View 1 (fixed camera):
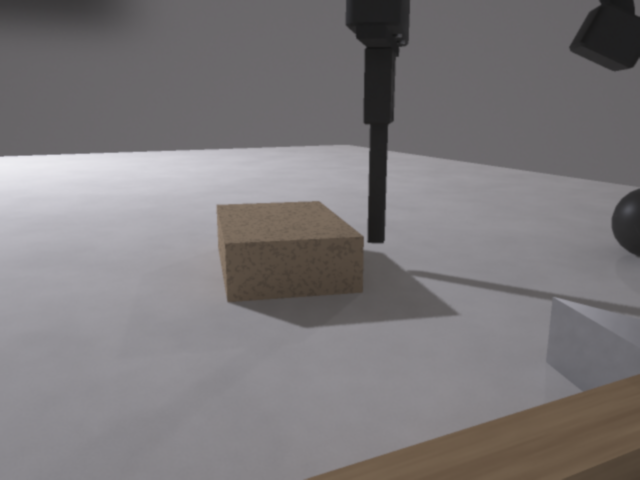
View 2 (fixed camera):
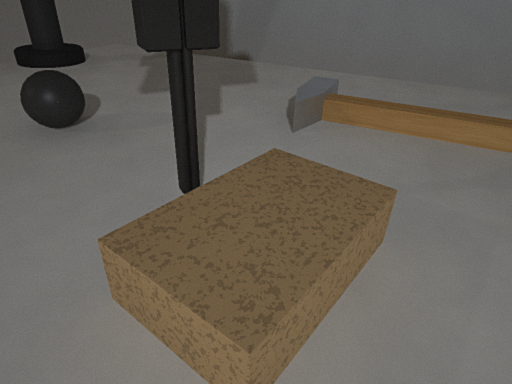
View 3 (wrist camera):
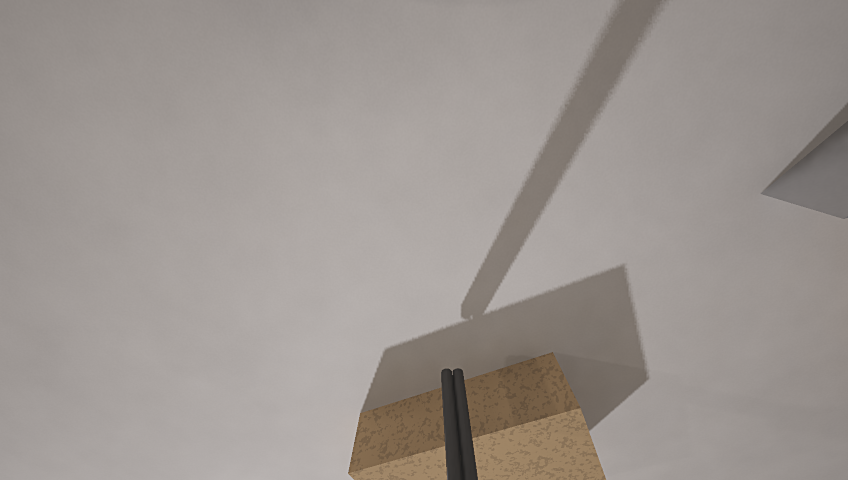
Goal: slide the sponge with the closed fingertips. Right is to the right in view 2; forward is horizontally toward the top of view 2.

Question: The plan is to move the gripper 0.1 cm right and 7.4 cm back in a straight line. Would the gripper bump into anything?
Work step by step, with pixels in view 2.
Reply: Path of the gripper's tip: [189, 188] to [156, 295]
Height above the table: 1.5 cm to 1.5 cm
After 2.7 cm, a finger hits the sponge at [188, 193].
Answer: Yes.
